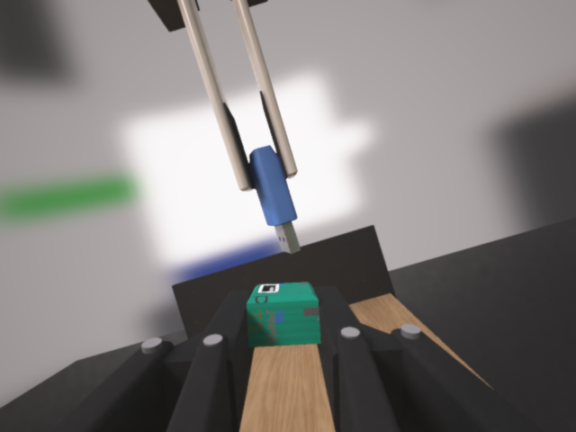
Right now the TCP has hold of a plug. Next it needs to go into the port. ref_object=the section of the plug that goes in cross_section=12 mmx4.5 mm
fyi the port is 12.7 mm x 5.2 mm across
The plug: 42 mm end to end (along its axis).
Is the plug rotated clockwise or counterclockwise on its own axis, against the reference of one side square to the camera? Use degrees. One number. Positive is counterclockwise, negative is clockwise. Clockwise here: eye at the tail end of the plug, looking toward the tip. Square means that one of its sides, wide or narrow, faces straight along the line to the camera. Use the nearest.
16
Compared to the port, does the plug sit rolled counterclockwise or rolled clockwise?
Counterclockwise
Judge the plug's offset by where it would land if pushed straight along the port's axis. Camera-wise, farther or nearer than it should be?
Farther
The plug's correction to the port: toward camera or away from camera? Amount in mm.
Toward camera, 5.8 mm.
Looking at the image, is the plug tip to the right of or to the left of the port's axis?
Right
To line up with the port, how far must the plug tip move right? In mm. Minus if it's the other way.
-9.4
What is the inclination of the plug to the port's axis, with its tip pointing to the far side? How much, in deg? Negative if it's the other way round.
7
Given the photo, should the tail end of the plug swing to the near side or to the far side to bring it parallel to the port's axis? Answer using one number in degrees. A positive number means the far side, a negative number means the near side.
7
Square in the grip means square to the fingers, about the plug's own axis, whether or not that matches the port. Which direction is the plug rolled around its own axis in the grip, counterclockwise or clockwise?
Counterclockwise
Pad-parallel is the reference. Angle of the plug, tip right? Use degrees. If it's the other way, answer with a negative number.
0
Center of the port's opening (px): (269, 288)
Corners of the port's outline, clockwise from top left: (263, 285), (276, 284), (275, 291), (260, 292)
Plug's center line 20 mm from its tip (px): (276, 203)
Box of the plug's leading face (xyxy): [281, 247, 301, 254]
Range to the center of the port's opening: 11.4 cm
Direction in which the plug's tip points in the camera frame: [0.30, 0.95, 0.11]
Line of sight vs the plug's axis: 79 deg
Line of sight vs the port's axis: 79 deg
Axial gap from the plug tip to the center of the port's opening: 13.7 mm
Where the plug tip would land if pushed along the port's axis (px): (292, 284)
